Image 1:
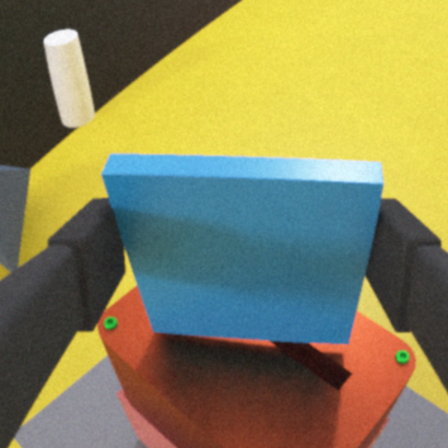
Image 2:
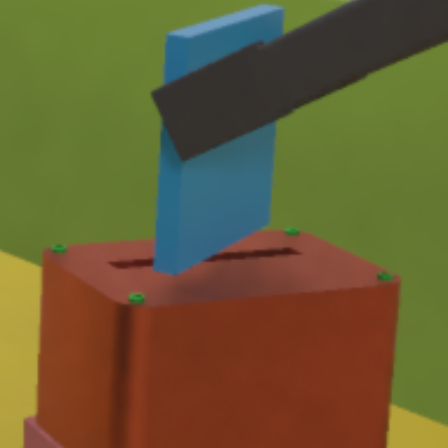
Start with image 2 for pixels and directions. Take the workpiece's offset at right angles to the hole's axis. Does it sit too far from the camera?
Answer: No.
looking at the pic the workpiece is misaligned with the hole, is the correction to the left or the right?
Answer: to the left
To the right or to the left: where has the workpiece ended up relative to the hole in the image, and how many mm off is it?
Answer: To the right, 1.8 mm
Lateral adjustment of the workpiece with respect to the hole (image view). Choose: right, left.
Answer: Left
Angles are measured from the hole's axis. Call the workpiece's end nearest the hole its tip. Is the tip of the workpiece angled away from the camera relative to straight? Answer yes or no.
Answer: yes
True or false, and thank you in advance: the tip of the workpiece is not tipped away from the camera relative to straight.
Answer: False
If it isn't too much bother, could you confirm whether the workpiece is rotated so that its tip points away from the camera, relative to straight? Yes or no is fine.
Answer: Yes
